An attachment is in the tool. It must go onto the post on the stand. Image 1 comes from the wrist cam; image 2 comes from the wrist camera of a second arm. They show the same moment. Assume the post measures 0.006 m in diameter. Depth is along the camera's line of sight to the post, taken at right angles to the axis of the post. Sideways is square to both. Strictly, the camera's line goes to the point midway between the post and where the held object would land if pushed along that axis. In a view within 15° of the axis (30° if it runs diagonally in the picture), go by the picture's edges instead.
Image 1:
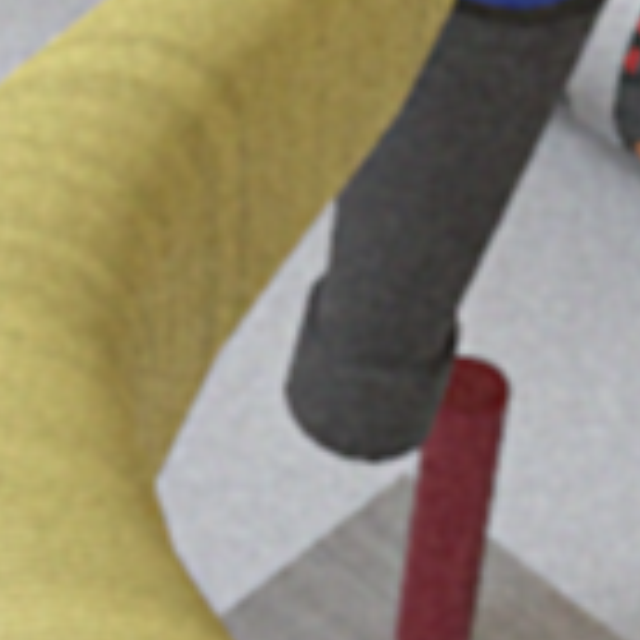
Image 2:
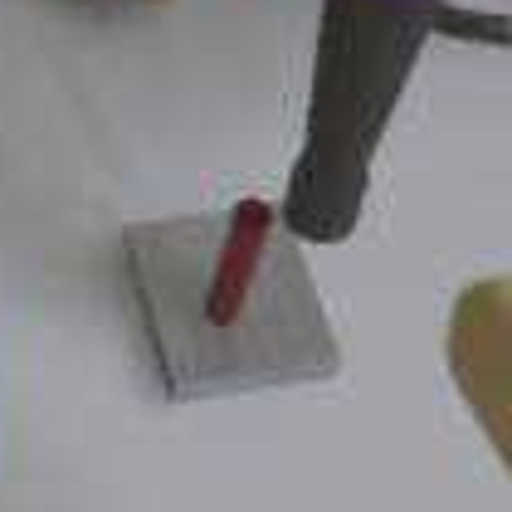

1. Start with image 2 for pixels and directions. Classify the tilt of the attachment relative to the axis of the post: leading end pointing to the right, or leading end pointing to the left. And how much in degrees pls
right, 4 deg
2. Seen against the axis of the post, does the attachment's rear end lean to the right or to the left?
left
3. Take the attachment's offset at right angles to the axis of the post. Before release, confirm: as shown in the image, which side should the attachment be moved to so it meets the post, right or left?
Left
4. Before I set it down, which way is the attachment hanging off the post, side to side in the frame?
Right
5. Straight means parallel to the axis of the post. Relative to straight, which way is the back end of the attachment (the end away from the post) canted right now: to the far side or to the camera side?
Far side
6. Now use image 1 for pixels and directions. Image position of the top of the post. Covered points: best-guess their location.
(470, 385)
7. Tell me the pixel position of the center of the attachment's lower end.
(358, 401)
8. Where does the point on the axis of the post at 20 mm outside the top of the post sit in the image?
(502, 171)
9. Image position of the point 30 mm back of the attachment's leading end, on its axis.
(446, 105)
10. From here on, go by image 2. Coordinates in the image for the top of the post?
(253, 214)
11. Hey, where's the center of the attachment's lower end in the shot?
(318, 217)
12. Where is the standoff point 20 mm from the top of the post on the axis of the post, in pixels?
(282, 127)
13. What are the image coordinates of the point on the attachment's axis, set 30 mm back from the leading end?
(364, 55)
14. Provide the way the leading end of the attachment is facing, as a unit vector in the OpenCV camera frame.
[0.00, 0.63, 0.78]
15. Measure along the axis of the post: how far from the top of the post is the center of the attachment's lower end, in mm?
2 mm
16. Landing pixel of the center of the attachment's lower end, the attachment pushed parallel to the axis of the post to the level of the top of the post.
(315, 224)
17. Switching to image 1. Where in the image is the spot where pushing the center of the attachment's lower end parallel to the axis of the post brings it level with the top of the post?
(356, 418)
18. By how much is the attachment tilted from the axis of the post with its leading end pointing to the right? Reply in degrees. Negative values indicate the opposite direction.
-6
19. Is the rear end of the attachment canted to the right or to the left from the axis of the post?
right
